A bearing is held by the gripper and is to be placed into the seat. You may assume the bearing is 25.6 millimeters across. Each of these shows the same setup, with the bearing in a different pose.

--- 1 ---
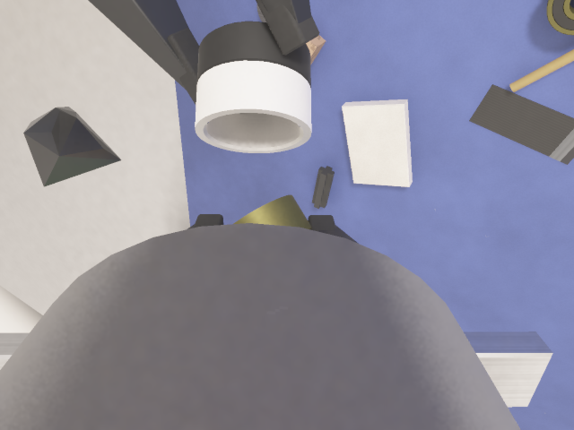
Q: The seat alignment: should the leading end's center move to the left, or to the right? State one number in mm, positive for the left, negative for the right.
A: 1

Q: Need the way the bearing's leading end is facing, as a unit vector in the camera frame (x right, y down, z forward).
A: [-0.51, -0.85, 0.11]

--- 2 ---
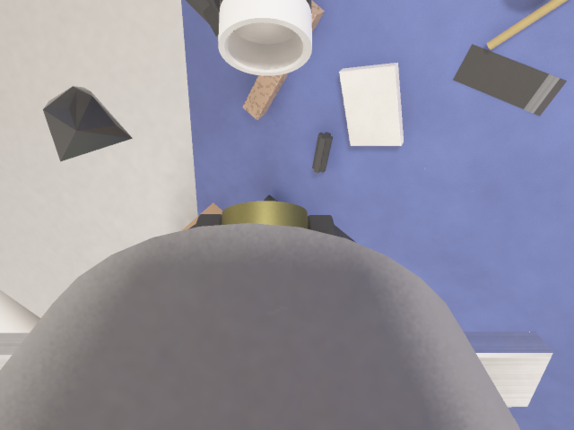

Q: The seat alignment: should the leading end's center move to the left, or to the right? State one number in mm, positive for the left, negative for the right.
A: 1

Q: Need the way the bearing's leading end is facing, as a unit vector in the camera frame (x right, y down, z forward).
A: [-0.03, -0.96, 0.28]

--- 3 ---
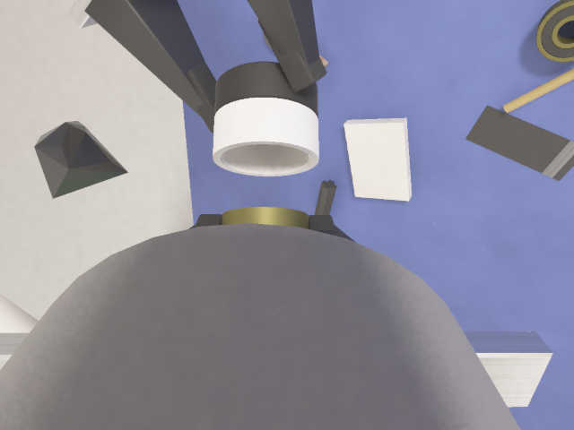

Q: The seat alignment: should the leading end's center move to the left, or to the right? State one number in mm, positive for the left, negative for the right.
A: 0

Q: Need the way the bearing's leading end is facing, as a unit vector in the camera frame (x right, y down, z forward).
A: [0.00, -0.98, 0.19]

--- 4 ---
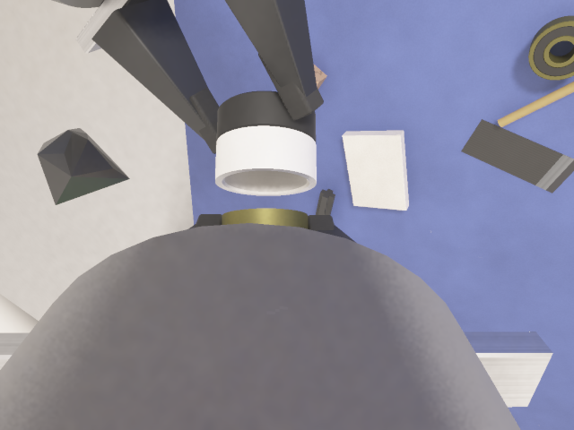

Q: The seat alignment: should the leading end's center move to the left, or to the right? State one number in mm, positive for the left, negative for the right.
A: 0

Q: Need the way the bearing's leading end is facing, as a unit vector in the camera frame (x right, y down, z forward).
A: [-0.02, -0.99, 0.17]

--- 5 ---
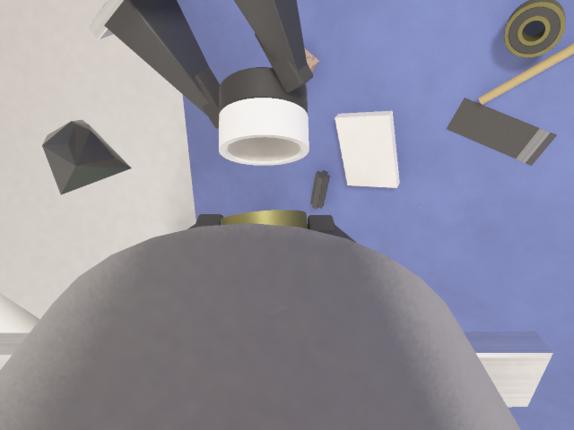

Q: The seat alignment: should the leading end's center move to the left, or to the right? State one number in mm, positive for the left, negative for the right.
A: 0

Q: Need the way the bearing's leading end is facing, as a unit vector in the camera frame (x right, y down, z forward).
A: [-0.09, -0.99, 0.13]

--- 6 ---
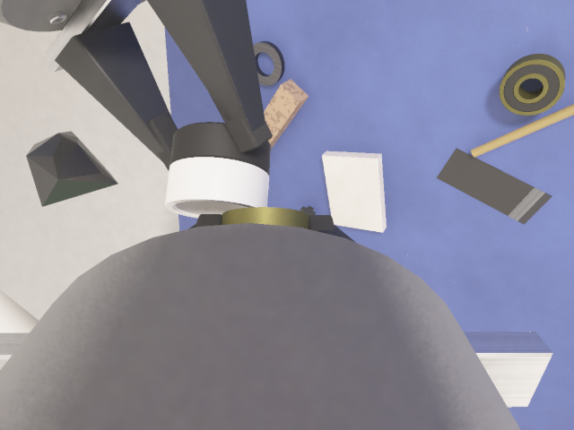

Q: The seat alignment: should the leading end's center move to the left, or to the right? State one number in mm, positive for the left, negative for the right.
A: 15

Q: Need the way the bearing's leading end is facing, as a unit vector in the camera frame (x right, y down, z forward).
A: [0.00, -0.98, 0.19]

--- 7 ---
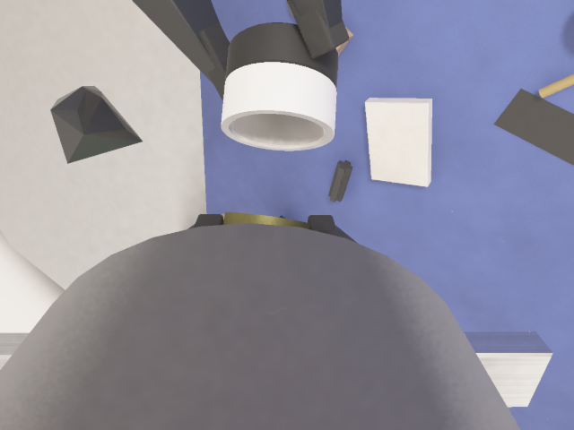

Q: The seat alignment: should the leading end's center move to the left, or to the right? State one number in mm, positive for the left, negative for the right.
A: -1

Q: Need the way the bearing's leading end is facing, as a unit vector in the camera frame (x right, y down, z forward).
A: [0.13, -0.99, 0.07]
